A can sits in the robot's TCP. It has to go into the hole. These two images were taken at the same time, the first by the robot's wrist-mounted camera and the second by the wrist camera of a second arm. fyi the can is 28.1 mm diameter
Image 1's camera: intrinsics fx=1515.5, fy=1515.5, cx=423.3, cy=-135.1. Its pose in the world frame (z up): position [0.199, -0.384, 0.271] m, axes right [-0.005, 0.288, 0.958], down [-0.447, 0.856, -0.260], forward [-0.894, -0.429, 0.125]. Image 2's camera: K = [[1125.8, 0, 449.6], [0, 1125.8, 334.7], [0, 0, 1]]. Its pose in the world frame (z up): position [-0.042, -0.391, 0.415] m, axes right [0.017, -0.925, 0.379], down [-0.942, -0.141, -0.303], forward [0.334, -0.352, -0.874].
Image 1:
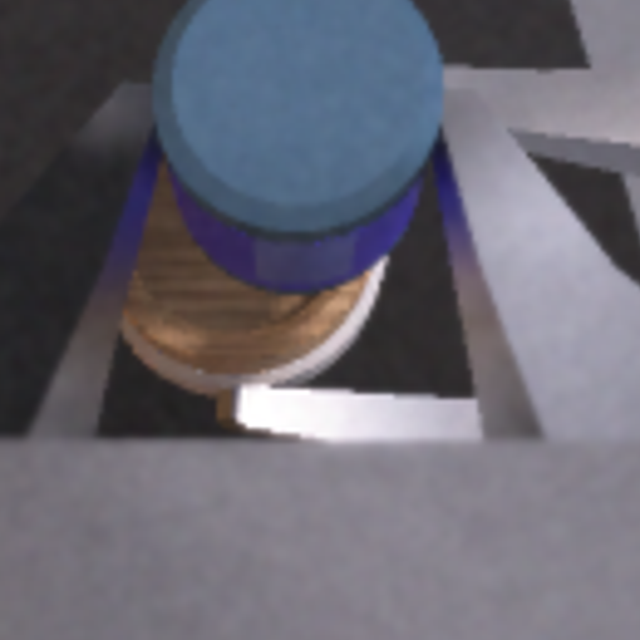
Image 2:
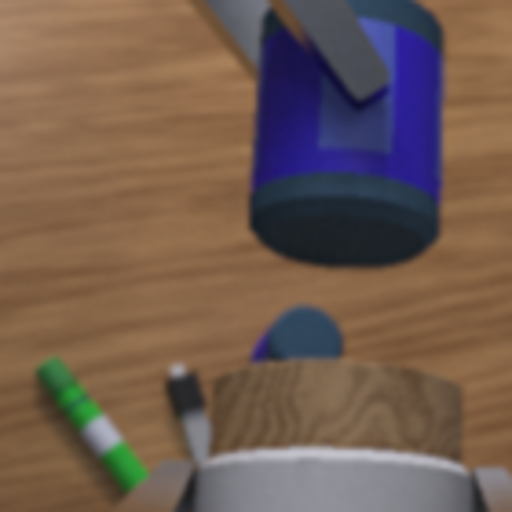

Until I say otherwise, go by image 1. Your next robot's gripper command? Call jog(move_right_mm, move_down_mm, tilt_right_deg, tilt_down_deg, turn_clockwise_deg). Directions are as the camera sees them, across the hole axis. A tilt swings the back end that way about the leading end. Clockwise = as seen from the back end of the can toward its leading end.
jog(-7.4, -0.1, 0, 0, 0)
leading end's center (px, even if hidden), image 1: [297, 175]
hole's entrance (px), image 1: [239, 212]
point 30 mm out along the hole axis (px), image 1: [231, 150]
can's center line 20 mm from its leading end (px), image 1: [298, 126]
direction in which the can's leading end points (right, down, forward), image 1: [-0.08, 0.44, 0.89]
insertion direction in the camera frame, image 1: [-0.08, 0.43, 0.90]
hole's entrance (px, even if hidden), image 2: [339, 387]
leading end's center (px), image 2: [344, 244]
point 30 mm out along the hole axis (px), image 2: [346, 197]
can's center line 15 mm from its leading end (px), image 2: [348, 148]
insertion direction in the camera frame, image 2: [-0.01, 0.97, -0.25]
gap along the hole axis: 19.9 mm
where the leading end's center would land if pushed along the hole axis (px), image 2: [339, 377]
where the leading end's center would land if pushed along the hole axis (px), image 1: [296, 214]
